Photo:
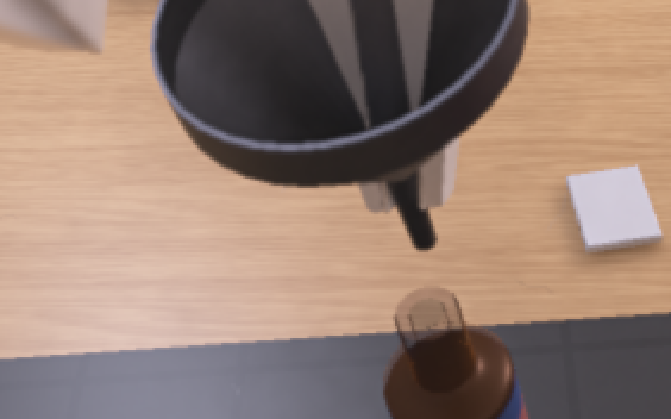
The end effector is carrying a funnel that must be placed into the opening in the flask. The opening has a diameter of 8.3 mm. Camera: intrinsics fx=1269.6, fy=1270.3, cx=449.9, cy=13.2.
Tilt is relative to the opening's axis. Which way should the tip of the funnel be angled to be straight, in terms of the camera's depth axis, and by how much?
Toward the camera, 7°
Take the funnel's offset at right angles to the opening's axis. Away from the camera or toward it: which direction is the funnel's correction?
Toward the camera.
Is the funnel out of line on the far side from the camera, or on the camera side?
On the far side from the camera, 1.0 mm.
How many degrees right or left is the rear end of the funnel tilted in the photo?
2° left.
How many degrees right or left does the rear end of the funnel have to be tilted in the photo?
2° right.
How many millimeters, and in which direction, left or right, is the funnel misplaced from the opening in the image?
4.3 mm, right
